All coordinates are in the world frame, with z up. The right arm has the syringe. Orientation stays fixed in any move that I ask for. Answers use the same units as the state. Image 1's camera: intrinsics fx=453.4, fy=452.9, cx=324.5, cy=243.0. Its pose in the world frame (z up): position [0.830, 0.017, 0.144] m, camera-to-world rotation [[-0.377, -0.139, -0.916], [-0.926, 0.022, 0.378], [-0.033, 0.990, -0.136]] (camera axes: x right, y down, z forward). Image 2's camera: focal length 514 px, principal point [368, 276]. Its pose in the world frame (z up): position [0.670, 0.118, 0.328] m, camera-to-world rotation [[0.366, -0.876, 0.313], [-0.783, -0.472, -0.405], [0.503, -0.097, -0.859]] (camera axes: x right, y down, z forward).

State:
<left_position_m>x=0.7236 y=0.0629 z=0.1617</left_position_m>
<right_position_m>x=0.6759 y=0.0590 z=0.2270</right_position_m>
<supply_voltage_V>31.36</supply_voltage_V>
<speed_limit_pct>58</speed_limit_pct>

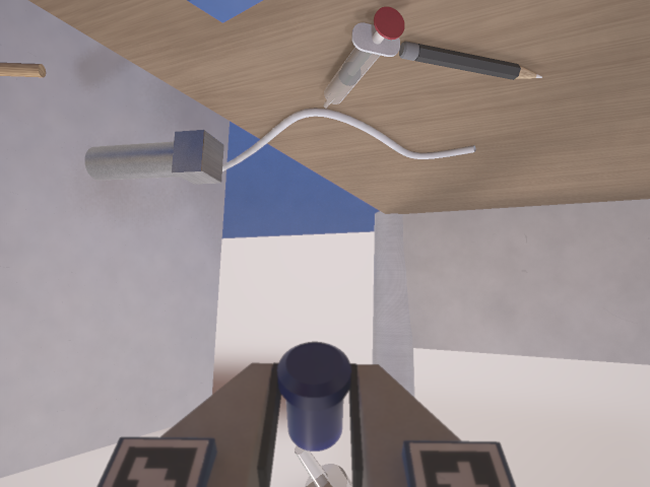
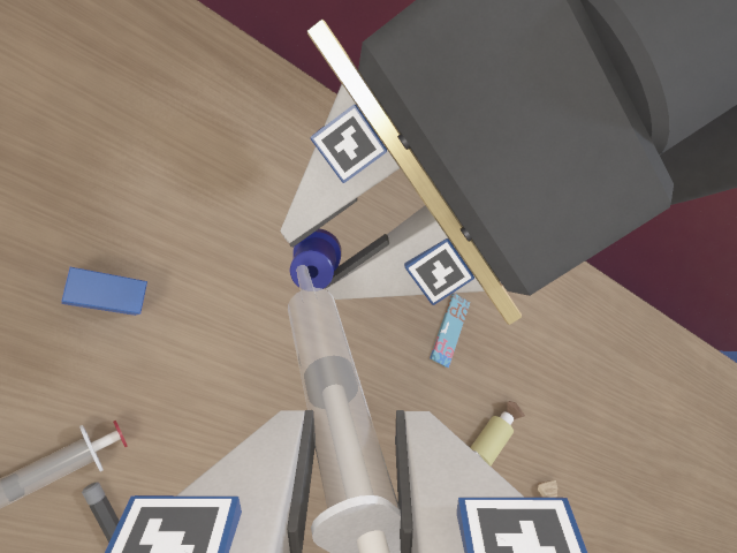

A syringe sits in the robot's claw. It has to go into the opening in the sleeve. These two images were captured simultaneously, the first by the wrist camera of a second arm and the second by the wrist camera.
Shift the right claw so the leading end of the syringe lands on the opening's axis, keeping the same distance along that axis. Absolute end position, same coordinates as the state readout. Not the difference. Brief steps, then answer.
Now at x=0.6759 y=0.0590 z=0.2270
Move by x=-0.0020 y=-0.0036 z=-0.0005
x: 0.6759 - 0.0020 = 0.6739
y: 0.0590 - 0.0036 = 0.0554
z: 0.2270 - 0.0005 = 0.2265
Answer: x=0.6739 y=0.0554 z=0.2265
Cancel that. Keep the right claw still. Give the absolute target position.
x=0.6759 y=0.0590 z=0.2270
